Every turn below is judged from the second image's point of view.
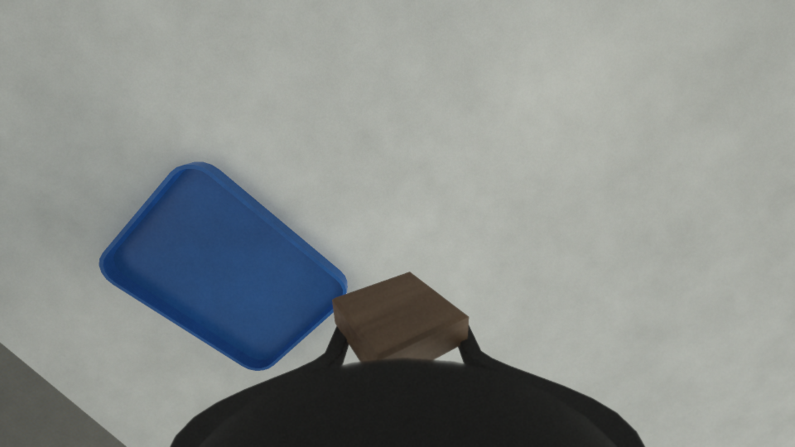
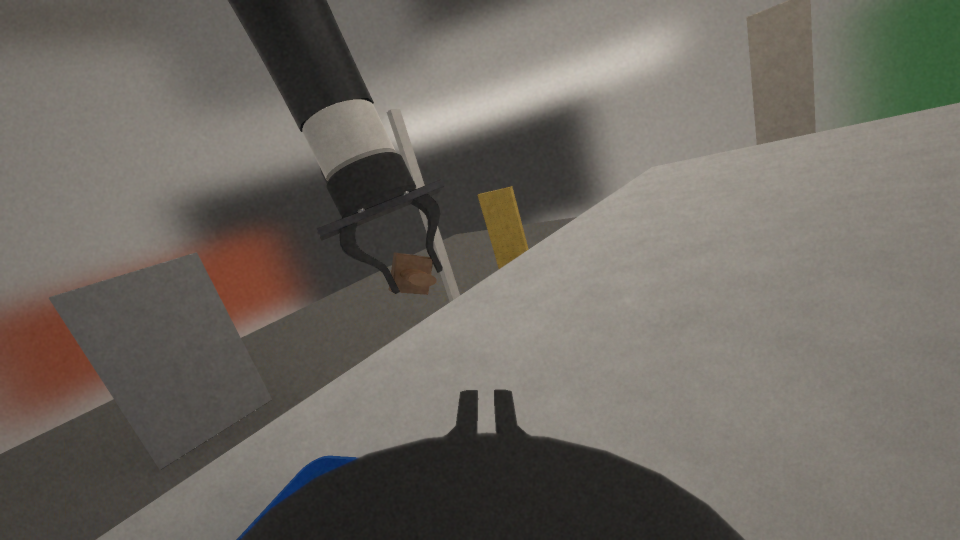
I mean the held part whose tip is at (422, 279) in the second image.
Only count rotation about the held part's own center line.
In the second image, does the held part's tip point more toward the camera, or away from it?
Toward
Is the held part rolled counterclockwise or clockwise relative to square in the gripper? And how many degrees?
Clockwise, 31.9°
